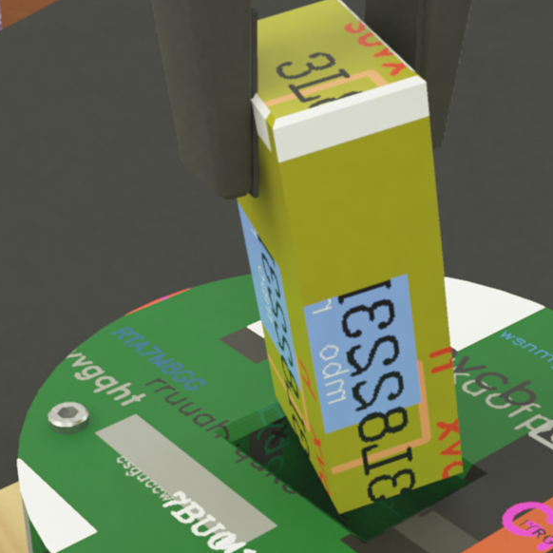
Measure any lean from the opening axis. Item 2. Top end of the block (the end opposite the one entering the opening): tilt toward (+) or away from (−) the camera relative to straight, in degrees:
7°
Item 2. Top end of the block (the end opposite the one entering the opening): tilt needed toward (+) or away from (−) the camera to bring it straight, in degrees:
-7°
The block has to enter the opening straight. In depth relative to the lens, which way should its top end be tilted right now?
Away from the lens
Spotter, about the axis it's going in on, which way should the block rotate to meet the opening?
Counterclockwise
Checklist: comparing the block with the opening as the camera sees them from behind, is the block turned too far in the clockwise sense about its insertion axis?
Yes
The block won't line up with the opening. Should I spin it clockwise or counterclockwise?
Spin it 22° counterclockwise.
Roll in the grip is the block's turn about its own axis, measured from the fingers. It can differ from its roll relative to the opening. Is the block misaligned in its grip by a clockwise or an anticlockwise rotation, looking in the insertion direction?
Clockwise
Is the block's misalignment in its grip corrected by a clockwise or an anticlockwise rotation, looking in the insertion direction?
Anticlockwise
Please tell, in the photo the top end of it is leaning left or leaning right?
left
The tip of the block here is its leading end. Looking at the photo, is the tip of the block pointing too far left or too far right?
It's pointing too far right.
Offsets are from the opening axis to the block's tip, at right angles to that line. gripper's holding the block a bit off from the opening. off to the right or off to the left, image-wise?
to the right
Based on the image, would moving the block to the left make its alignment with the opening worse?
No
